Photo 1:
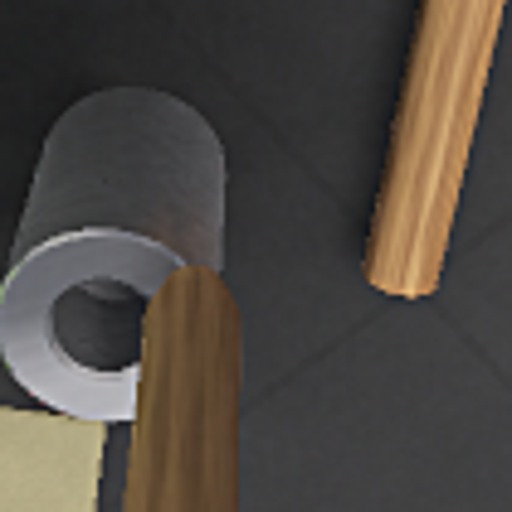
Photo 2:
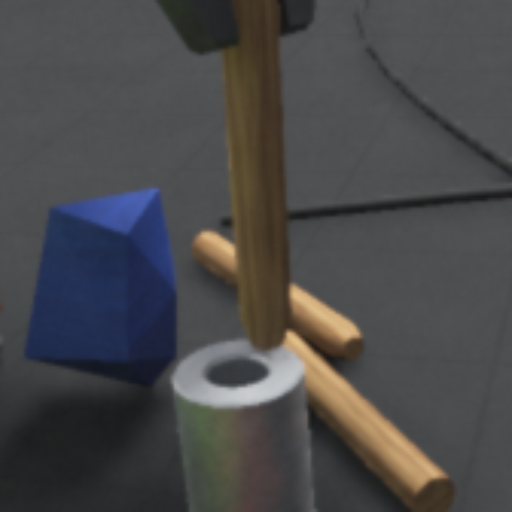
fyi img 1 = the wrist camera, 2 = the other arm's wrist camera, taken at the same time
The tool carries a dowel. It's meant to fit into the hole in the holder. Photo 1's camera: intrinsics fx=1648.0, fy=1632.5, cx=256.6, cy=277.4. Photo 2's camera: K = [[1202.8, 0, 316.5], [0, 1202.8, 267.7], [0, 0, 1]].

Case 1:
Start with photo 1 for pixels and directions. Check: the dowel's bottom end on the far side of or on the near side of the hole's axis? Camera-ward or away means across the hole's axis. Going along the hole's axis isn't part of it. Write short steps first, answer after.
Photo 1: tip at (194, 291), hole at (105, 330)
Photo 2: tip at (267, 341), hole at (237, 369)
Let g be the gap along the axis, d the offset away from photo 1's camera, and s the offset to the right in photo 1
s ≈ 6.8 mm
In photo 1 it looks -4.4 mm out along the axis: 0.5 g + 0.87 d - 0.04 s = -4.4
In photo 2 it looks 3.6 mm out along the axis: 0.87 g - 0.46 d + 0.17 s = 3.6
Solving: g = 0.2 mm, d = -4.9 mm
Answer: Near side

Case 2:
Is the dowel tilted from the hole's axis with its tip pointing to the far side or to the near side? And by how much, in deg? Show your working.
Tip at (194, 291)
20 mm back along its center line: (185, 436)
If it were straight, that would be at (183, 424)
The difference has a component of 11.2 px to the far side
At about 11.92 px/mm, that's 11.2 / 11.92 = 0.9 mm
Its tail end leans asin(0.9 / 20) = 3° that way, so its tip points to the near side
Answer: 3° to the near side
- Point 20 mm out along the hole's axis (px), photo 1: (80, 467)
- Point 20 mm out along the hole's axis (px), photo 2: (224, 237)
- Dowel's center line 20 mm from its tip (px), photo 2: (260, 214)
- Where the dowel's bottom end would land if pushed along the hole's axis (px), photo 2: (267, 343)
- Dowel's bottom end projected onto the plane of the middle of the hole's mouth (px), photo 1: (195, 289)
